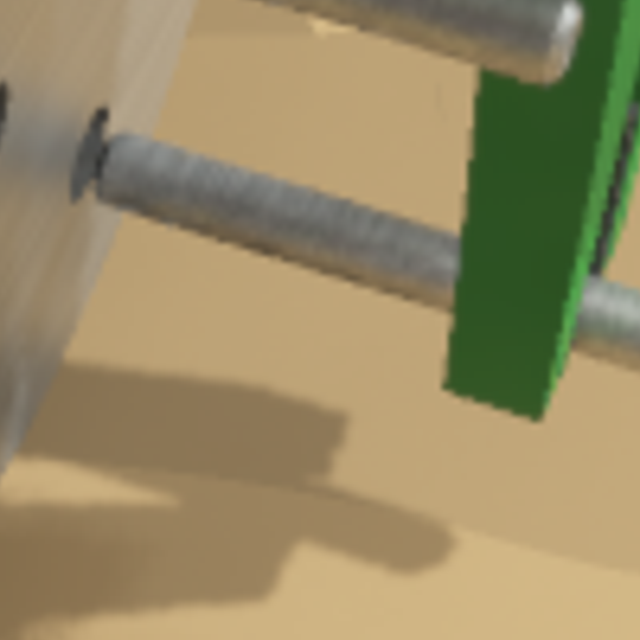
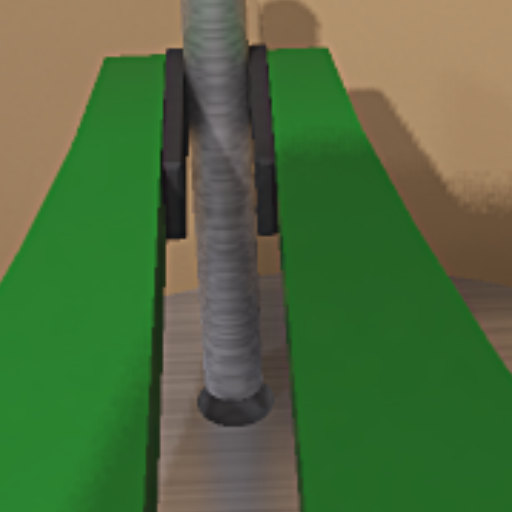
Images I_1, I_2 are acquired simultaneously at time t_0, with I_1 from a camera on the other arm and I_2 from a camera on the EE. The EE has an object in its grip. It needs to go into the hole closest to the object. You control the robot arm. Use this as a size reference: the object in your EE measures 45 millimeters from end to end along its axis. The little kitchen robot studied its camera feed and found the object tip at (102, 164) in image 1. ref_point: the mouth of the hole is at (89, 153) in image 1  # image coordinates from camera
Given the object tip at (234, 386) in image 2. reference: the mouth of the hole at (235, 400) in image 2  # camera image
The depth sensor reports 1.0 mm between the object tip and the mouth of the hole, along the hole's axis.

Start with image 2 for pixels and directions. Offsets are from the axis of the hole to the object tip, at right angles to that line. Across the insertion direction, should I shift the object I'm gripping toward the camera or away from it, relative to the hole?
I should shift it toward the camera.
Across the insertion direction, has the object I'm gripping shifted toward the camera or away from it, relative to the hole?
It has shifted away from the camera.
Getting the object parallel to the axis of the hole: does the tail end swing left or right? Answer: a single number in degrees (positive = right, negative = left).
0
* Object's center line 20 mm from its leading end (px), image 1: (375, 249)
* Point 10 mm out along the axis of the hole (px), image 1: (224, 195)
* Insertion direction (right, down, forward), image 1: [-0.92, -0.32, 0.21]
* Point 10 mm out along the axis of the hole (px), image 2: (231, 314)
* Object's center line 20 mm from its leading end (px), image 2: (224, 208)
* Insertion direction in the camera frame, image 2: [0.04, 0.89, 0.45]
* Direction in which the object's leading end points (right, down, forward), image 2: [0.04, 0.89, 0.45]
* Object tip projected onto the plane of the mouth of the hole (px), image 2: (234, 395)
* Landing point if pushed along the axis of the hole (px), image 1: (89, 160)
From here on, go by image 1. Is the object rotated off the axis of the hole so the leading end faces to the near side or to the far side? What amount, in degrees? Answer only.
0°
